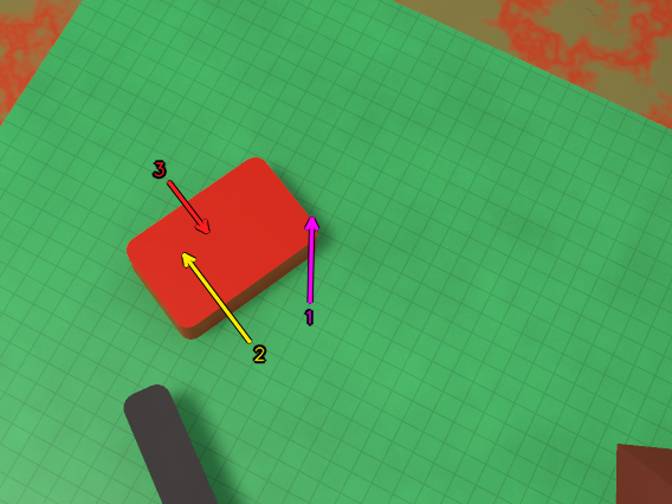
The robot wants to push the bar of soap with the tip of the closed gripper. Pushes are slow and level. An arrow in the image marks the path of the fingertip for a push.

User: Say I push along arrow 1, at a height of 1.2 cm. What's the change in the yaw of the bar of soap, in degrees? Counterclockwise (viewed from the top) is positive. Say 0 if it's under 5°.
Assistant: 26
